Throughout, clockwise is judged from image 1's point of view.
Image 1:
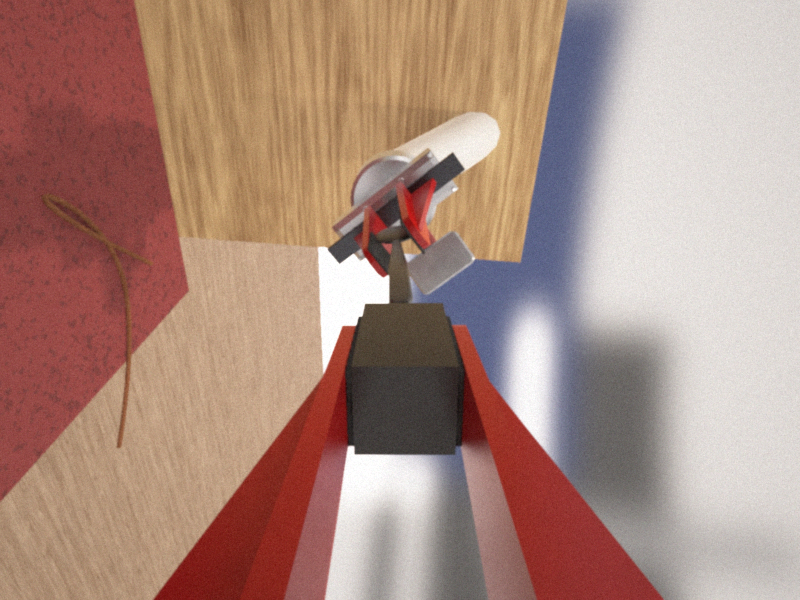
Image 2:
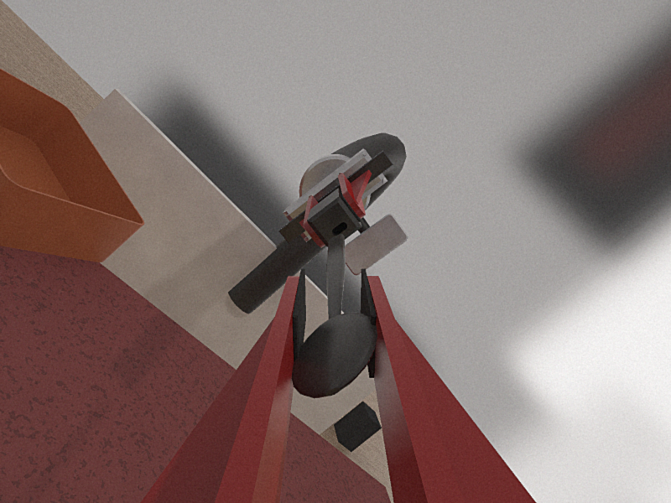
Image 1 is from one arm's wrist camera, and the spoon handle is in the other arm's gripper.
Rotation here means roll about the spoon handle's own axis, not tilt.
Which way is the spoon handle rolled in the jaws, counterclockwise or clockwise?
clockwise
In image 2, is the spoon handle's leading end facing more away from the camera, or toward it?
away
